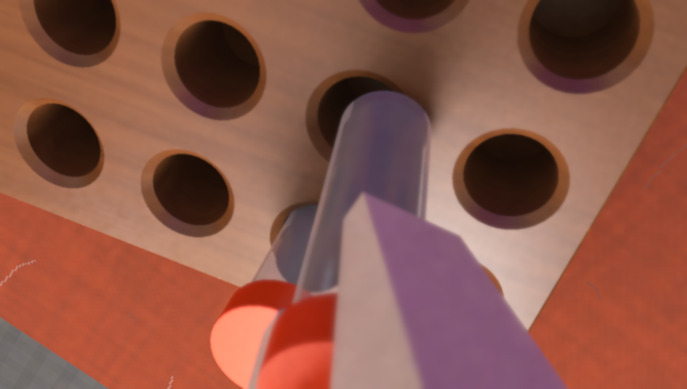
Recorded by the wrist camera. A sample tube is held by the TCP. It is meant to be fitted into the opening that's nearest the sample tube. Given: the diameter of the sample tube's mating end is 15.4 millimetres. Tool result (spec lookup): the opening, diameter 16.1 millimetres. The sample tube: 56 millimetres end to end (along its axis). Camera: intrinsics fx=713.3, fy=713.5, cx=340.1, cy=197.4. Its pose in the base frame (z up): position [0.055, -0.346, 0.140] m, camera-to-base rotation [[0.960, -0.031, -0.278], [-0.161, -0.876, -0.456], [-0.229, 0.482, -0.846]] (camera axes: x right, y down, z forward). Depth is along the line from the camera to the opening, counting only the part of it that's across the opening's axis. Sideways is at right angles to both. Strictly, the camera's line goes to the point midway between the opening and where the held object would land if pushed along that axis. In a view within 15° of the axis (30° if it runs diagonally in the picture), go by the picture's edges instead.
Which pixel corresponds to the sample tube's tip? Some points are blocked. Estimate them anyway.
(385, 128)

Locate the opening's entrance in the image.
(359, 124)

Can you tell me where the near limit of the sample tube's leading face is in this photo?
(402, 95)

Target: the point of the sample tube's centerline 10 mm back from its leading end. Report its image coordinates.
(380, 161)

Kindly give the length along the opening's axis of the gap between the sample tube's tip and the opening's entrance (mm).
1.2

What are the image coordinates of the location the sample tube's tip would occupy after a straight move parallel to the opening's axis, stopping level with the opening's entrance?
(387, 125)

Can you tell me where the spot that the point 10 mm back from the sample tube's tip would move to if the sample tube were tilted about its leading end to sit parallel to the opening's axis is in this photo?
(374, 154)

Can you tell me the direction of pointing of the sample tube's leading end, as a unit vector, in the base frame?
[-0.07, 0.14, -0.99]

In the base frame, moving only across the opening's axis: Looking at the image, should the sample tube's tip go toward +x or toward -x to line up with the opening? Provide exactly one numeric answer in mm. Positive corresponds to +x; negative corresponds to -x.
-4.7

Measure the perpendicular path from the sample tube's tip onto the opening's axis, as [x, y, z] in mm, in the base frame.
[-4.7, 0.6, 0.0]

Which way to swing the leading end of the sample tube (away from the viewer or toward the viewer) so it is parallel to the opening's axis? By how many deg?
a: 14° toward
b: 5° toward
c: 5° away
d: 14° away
c

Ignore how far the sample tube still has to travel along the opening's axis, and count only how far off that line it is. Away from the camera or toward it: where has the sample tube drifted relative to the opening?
Toward it

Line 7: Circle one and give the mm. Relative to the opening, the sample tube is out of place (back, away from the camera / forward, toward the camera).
Forward, toward the camera, 2.0 mm

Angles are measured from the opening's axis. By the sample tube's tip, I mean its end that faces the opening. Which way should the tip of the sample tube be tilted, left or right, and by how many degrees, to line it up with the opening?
Right, 8 degrees

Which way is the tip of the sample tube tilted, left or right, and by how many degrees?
Left, 8 degrees

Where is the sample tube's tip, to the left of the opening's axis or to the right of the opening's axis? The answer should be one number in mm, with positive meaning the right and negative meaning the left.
4.3

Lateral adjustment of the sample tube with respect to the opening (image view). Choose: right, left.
Left

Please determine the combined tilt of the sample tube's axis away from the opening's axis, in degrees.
9
